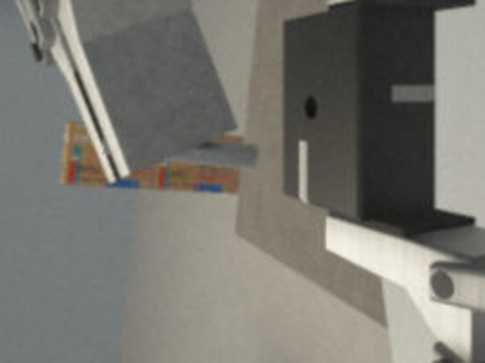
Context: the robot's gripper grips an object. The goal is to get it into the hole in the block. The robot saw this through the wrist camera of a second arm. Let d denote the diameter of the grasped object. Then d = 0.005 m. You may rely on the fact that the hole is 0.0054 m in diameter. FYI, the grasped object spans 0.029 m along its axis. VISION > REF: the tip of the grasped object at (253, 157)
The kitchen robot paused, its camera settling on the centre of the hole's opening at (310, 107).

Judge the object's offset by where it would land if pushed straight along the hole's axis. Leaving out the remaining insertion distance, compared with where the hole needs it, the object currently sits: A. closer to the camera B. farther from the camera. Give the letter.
A
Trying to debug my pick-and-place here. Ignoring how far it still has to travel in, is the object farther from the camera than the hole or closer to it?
Closer
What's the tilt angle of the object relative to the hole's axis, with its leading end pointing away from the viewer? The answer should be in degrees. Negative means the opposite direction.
-8
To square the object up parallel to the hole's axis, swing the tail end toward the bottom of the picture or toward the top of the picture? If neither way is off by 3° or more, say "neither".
down
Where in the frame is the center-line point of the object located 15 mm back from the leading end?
(178, 148)
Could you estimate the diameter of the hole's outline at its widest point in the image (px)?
24
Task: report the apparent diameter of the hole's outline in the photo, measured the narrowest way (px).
13
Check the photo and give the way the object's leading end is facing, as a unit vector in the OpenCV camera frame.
[0.97, 0.13, 0.22]
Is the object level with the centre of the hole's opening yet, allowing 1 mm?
no
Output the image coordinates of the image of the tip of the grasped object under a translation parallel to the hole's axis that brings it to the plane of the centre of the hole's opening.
(341, 153)
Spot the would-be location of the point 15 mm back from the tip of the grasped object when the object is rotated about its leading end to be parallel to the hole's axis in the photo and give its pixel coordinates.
(180, 160)
